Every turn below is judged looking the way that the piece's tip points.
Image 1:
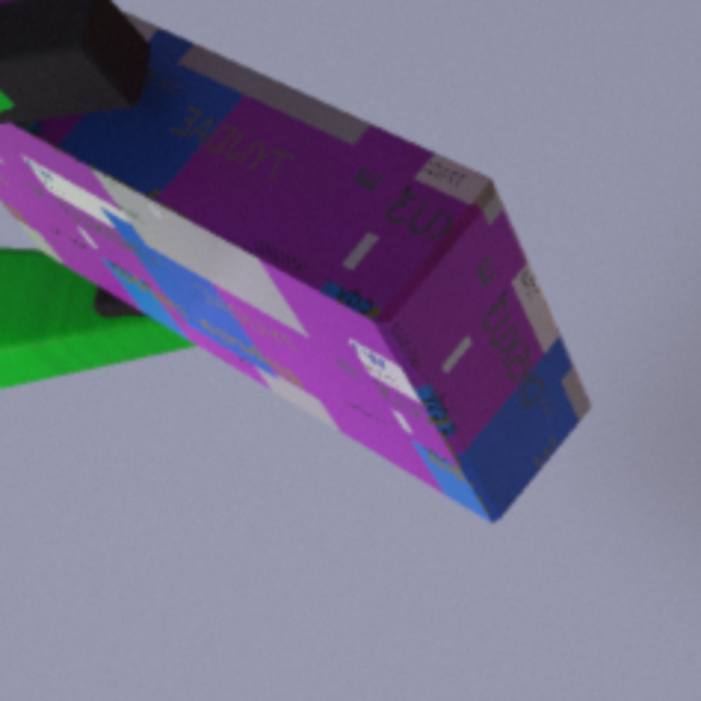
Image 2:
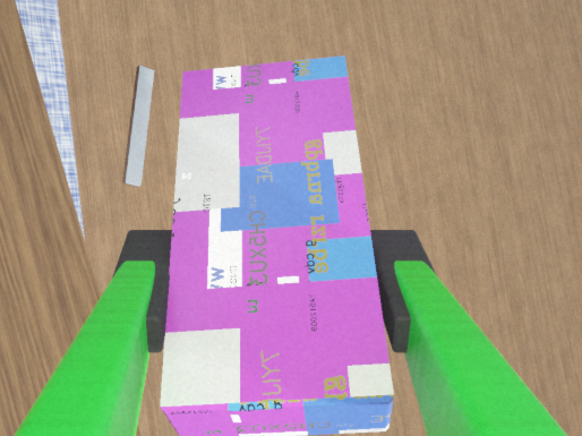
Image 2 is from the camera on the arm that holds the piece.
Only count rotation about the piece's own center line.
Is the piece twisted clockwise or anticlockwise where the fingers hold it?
Anticlockwise

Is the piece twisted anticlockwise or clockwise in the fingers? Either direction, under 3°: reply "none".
Anticlockwise
